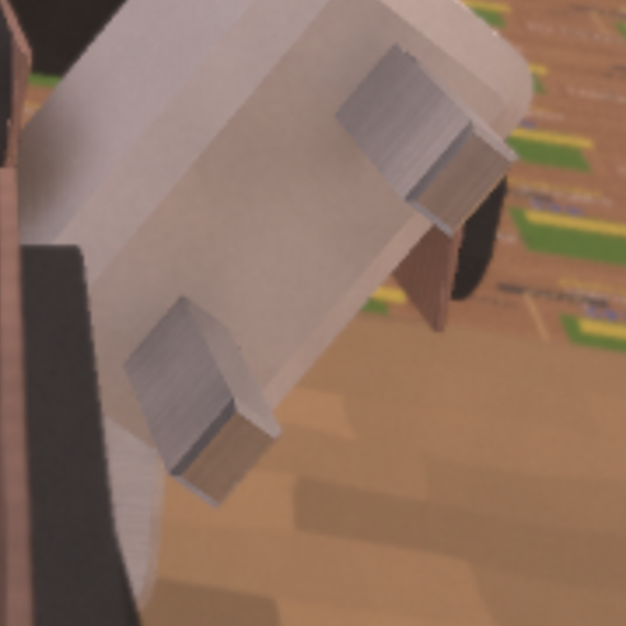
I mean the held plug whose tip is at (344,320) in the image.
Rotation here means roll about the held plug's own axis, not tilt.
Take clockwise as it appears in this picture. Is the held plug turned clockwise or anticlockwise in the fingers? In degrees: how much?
30.5° clockwise
